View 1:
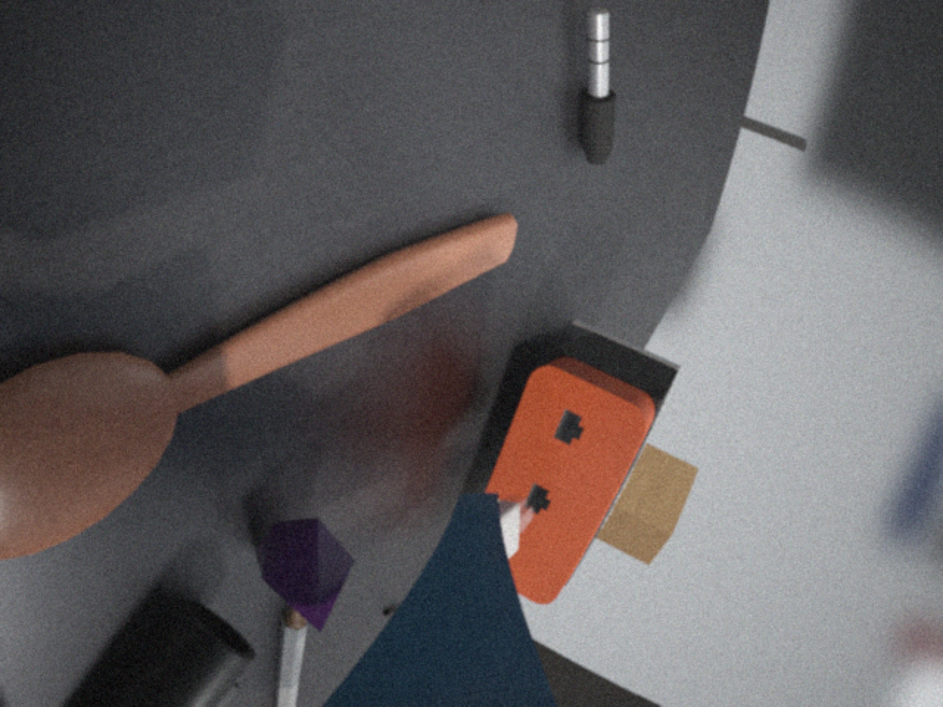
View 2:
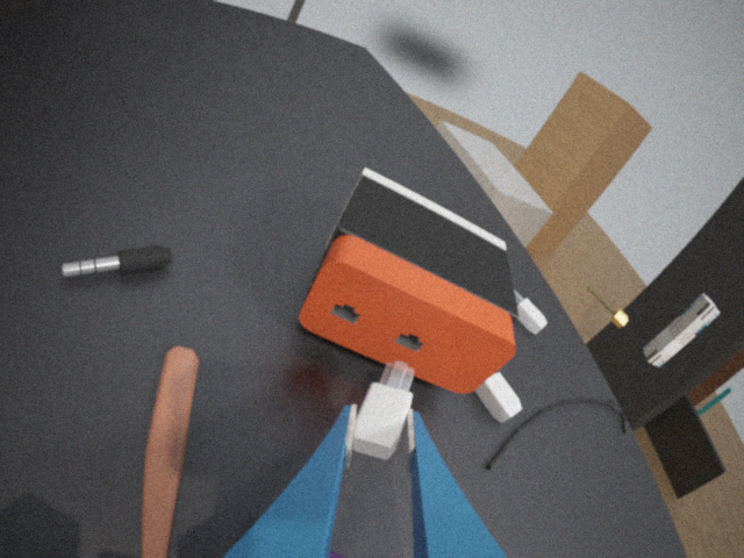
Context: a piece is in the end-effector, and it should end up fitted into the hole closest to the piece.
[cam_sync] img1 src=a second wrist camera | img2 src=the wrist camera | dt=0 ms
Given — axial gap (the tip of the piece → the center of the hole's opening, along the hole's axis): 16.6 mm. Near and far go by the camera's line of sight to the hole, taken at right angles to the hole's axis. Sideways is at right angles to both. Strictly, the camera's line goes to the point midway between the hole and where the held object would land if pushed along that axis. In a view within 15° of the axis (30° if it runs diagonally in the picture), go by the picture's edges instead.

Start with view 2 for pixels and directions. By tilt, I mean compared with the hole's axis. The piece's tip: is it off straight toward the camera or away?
Away, by 5.1°.
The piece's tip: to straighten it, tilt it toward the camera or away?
Toward, by 5.1°.
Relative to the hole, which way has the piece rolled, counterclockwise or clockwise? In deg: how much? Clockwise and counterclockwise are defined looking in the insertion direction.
counterclockwise, 22.9°
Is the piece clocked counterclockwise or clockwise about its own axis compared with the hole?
counterclockwise
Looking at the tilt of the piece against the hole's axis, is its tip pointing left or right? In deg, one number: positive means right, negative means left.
8.8
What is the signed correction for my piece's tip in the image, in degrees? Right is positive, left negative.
-8.8°
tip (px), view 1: (517, 511)
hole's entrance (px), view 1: (536, 499)
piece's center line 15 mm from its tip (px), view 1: (502, 524)
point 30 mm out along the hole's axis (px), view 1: (501, 534)
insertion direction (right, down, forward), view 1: [0.48, -0.15, 0.86]
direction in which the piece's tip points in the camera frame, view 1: [0.41, 0.01, 0.91]
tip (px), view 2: (400, 370)
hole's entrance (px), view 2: (409, 342)
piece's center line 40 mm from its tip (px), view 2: (372, 445)
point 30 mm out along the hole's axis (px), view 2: (402, 396)
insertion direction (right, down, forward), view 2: [0.15, -0.61, 0.78]
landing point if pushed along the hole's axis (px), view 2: (403, 342)
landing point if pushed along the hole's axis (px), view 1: (535, 493)
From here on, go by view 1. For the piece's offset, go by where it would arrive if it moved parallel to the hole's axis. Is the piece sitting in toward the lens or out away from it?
in
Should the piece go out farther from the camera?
Yes
